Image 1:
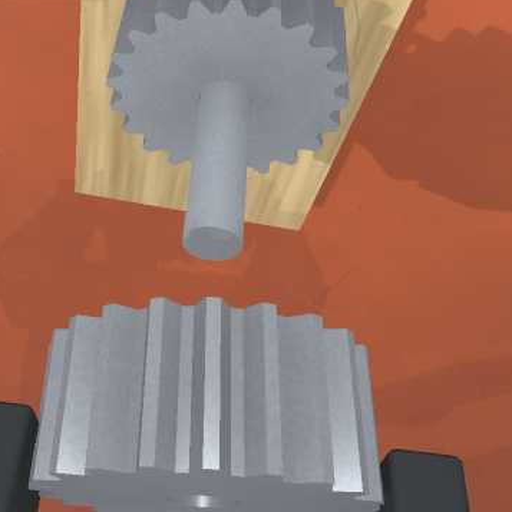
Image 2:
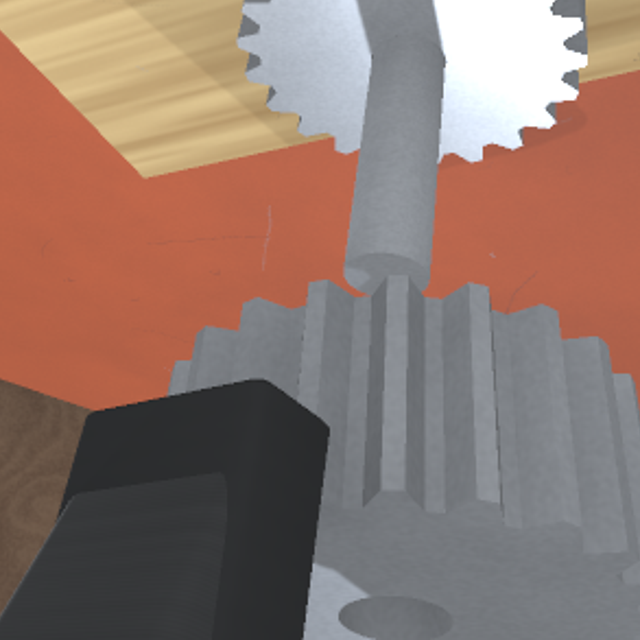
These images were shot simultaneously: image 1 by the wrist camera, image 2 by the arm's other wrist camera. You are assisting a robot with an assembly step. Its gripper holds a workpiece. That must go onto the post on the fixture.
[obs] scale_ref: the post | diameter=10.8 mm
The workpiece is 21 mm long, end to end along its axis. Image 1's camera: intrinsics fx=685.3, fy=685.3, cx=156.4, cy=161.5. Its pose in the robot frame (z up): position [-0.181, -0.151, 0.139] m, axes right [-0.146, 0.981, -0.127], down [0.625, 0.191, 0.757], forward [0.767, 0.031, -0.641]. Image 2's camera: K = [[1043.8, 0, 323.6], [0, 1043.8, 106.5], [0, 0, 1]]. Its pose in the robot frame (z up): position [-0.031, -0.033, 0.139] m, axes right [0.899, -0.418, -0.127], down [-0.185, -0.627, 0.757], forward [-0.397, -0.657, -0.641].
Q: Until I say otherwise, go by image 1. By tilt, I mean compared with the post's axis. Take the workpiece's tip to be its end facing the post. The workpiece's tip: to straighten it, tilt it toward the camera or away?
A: Away, by 6°.
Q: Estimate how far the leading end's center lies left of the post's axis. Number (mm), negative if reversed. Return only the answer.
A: -0.6
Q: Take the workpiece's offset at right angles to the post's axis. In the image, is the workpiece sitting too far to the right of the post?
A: Yes
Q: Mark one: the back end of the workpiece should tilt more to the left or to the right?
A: left
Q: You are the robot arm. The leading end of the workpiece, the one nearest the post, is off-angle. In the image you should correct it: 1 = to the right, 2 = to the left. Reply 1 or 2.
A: 1
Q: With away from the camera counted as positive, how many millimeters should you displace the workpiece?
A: -4.2 mm
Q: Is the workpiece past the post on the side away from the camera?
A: Yes
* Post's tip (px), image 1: (212, 244)
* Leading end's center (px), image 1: (205, 358)
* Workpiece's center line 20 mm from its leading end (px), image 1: (202, 492)
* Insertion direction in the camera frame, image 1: [0.13, -0.76, 0.64]
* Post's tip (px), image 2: (386, 276)
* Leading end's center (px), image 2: (399, 419)
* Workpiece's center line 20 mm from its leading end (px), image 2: (396, 606)
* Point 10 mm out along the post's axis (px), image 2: (378, 348)
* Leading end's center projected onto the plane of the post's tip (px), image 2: (412, 266)
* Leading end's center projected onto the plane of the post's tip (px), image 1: (214, 257)
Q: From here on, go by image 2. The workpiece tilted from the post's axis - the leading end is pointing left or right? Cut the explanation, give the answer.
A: Left
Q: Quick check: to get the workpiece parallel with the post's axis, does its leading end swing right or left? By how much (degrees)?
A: Right, 3°
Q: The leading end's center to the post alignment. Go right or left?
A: Left
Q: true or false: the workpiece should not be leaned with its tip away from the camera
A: true
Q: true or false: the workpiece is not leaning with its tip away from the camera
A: false
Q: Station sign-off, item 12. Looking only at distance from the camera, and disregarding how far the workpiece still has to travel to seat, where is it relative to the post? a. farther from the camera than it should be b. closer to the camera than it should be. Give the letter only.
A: b
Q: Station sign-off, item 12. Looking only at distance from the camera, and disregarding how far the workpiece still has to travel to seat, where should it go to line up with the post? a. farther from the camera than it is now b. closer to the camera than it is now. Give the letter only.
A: a
